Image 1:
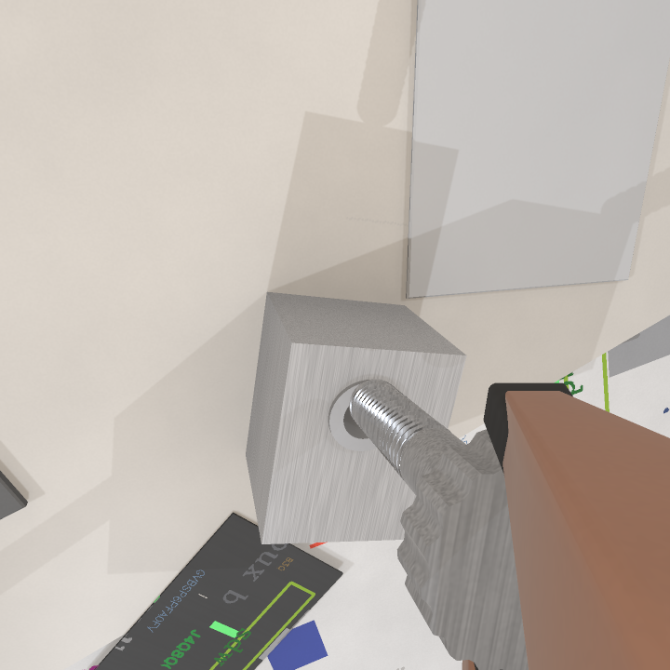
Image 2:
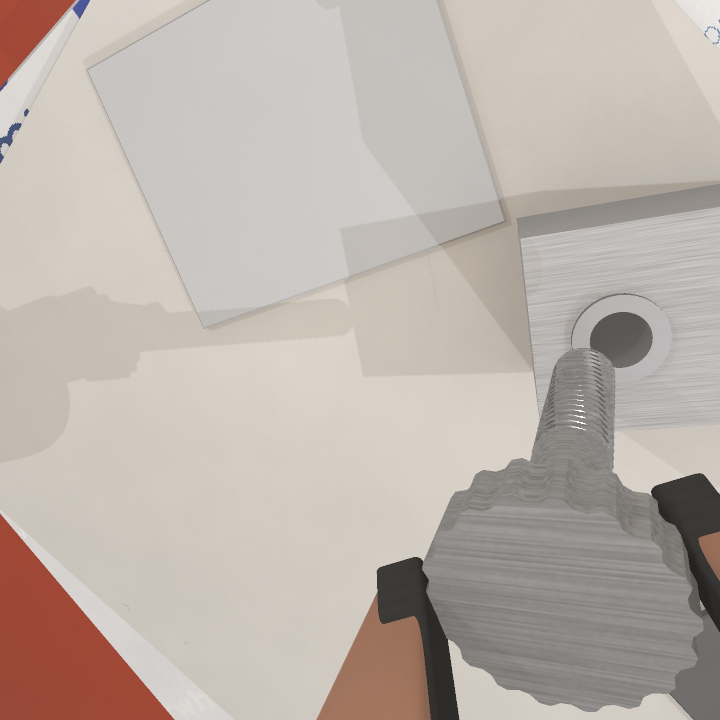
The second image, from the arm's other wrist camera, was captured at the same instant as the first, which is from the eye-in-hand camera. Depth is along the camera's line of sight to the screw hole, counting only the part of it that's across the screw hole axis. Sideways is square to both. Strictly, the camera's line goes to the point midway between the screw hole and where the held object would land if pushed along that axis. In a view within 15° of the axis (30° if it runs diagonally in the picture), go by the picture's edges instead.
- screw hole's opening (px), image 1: [367, 417]
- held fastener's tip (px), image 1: [373, 402]
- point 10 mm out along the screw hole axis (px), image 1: [379, 437]
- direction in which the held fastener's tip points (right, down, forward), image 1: [-0.23, -0.18, 0.96]
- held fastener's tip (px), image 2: [583, 374]
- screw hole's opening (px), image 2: [620, 340]
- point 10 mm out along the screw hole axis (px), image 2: [630, 355]
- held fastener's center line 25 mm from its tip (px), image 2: [575, 433]
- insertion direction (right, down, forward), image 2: [0.23, -0.32, 0.92]
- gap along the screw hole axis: 9.6 mm
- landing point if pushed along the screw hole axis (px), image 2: [578, 359]
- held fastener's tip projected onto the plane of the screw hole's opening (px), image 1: [361, 385]

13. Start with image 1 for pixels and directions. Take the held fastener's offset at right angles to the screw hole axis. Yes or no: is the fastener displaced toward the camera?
Yes

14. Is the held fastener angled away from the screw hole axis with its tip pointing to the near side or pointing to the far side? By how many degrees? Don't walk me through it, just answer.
9.1 degrees to the far side
